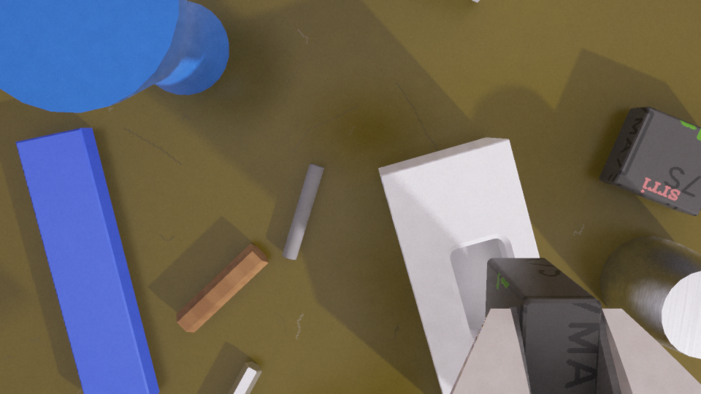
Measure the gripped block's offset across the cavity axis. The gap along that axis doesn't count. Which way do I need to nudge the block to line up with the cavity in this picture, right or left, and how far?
Right, 2.2 mm
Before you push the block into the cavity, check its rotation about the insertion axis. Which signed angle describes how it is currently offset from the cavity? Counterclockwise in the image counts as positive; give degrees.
-16.1°
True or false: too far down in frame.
False
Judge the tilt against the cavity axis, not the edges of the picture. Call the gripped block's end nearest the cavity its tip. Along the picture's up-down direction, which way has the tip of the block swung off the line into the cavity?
Upward
